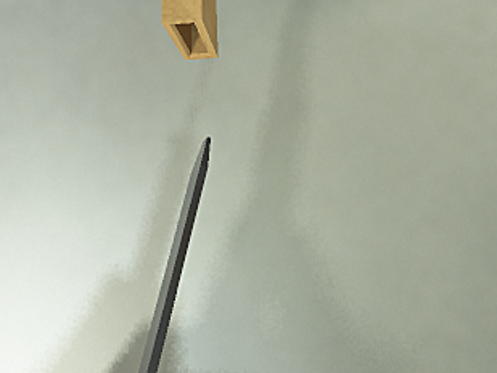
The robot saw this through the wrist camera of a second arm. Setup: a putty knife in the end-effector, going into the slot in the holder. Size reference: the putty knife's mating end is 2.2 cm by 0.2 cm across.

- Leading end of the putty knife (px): [206, 139]
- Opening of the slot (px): [192, 41]
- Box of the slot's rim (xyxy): [173, 24, 208, 56]
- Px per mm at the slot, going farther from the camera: 1.2
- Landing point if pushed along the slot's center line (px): [205, 49]
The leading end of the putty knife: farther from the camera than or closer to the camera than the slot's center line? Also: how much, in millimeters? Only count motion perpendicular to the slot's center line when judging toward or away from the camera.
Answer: Farther, 6 mm
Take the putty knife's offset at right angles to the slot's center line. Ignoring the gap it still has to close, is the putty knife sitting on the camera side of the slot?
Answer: No
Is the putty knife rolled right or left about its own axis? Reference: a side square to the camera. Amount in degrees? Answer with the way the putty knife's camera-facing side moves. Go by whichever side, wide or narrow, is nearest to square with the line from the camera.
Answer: Right, 5°
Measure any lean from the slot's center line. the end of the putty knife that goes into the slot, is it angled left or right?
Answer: right
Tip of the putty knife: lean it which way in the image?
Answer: Left
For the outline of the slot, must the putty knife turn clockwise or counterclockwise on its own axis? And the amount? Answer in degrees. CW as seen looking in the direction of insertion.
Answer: Counterclockwise, 17°
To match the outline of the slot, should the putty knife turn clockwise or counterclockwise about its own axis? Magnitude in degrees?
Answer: Counterclockwise, 17°
